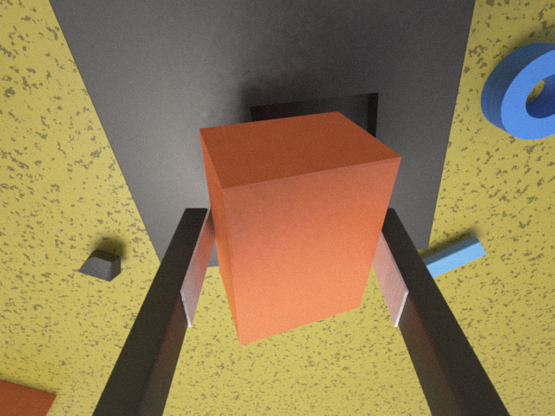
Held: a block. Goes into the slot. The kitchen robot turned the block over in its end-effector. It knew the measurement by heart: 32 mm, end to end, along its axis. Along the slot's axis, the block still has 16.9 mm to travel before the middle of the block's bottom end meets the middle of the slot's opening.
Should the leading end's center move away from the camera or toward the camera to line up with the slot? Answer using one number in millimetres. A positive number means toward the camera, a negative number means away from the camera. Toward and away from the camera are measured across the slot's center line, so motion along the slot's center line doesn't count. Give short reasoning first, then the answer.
Leading end at (272, 199), slot at (317, 176)
Gap along the axis ≈ 16.9 mm
Pushed straight in, it lands at (272, 176)
Its miss has a component of 4.6 px toward the camera
Scale that way ≈ 2.29 px/mm
Offset = 4.6 / 2.29 = 2.0 mm
Answer: -2.0

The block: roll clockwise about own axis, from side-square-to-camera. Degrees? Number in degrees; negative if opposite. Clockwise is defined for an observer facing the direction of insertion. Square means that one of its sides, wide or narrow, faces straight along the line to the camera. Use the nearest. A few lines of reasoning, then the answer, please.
Across its leading end, its midline runs from (212, 210) to (325, 188)
Square to the camera, that would run from (220, 229) to (323, 169)
So it's rolled about 24° clockwise
Answer: 24

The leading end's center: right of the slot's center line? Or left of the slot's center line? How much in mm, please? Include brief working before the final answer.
Leading end at (272, 199), slot at (317, 176)
Gap along the axis ≈ 16.9 mm
Pushed straight in, it lands at (272, 176)
Its miss has a component of 43.9 px left
Scale that way ≈ 2.58 px/mm
Offset = 43.9 / 2.58 = 17.0 mm
Answer: Left, 17.0 mm

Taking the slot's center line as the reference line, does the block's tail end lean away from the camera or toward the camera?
Away

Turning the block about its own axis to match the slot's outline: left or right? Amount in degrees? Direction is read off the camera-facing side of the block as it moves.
Left, 6°

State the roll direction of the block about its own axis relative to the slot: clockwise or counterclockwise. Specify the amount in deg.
Clockwise, 6°

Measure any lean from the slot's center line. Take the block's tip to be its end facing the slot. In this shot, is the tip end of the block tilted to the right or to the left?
It's tilted to the left.

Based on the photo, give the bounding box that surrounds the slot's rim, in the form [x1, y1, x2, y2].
[249, 92, 378, 240]

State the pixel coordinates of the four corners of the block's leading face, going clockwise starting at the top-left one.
(201, 129), (335, 113), (318, 244), (221, 269)

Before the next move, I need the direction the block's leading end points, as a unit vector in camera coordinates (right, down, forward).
[-0.34, -0.57, 0.75]

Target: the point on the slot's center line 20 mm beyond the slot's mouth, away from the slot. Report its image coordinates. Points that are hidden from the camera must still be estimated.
(323, 204)

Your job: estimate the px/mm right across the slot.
2.6

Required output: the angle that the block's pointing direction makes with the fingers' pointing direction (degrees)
20°

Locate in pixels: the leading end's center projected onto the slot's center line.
(322, 199)
